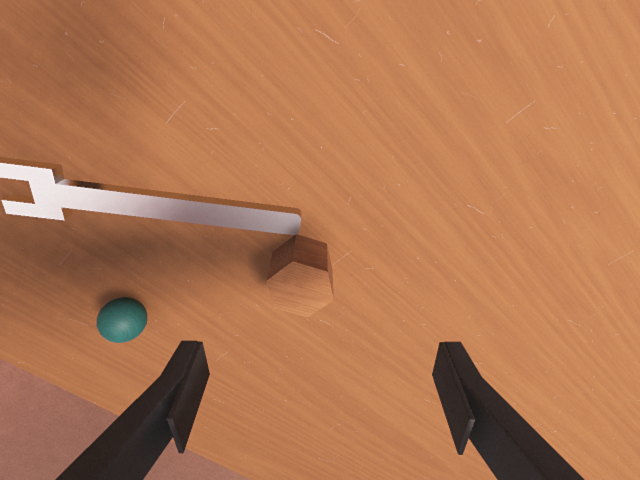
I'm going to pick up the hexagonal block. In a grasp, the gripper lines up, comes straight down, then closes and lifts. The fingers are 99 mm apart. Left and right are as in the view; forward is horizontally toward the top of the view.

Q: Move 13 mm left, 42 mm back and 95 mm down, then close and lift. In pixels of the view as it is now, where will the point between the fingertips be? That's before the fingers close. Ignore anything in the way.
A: (302, 294)

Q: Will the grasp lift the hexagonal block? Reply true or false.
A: false
